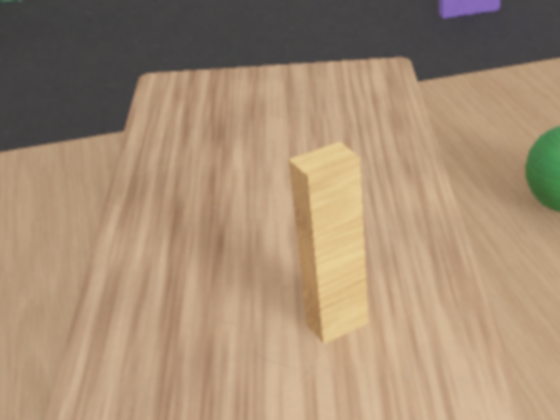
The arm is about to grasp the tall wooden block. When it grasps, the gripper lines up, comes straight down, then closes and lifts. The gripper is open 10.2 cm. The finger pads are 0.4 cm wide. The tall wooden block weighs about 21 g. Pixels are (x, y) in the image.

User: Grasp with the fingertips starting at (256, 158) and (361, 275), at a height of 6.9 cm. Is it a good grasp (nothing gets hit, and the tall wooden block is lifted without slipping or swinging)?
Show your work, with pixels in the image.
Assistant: Way in: clear.
The fingers overlap it by 2.2 cm from their tips.
Width at the pads: 1.5 cm
Once gripped, the pads press on it head-on.
Weight: about 21 g
Center of mass: (331, 247), 1.2 cm horizontally from the middle of where it's gripped
The pads can hold that.
Answer: Yes
